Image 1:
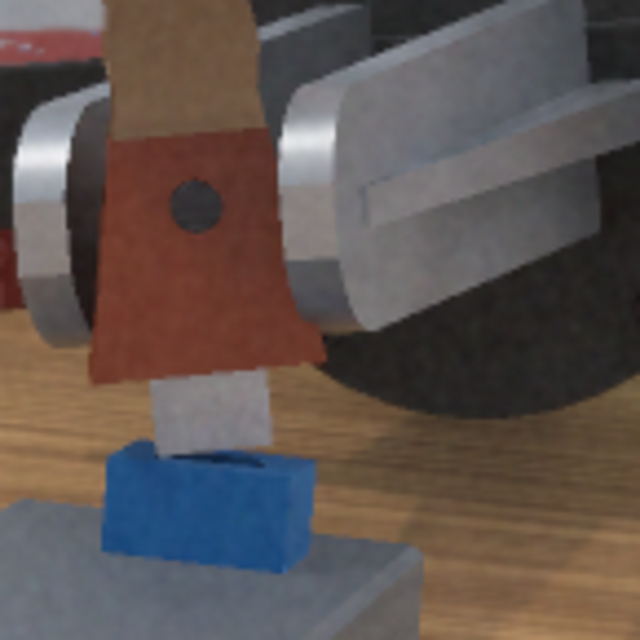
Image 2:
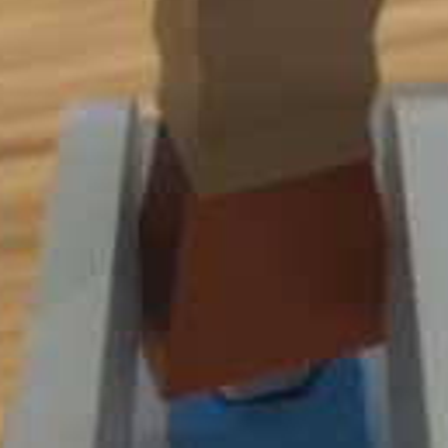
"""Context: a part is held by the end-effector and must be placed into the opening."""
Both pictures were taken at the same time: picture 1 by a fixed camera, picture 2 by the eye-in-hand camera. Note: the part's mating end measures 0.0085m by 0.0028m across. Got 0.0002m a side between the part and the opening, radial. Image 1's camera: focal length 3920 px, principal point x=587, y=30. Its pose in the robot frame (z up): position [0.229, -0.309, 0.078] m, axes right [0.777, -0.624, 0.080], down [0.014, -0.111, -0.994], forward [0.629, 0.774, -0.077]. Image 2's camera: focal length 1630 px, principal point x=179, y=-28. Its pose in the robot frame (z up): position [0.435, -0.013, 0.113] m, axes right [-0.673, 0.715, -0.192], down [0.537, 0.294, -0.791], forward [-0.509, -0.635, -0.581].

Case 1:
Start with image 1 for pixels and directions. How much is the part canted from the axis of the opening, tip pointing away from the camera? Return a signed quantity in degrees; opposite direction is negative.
-2
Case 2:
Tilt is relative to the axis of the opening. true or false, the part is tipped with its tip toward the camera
true
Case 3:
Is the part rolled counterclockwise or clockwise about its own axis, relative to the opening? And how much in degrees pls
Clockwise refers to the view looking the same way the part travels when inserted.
Counterclockwise, 19 deg
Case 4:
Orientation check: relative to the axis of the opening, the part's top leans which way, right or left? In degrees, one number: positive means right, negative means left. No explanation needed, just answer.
-9
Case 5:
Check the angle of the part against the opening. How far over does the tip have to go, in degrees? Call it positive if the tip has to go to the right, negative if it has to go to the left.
-9°
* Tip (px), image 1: x=213, y=448
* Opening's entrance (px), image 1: x=212, y=458
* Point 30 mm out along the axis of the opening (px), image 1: x=243, y=51
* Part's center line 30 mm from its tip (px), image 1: x=179, y=41
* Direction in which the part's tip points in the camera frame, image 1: [0.08, 1.00, 0.05]
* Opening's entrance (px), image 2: x=264, y=384
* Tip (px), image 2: x=262, y=377
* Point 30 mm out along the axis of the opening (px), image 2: x=182, y=60
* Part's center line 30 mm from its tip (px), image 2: x=263, y=46
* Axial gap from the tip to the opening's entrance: 1 mm
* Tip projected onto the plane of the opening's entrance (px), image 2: x=264, y=384
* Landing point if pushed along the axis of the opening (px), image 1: x=212, y=457
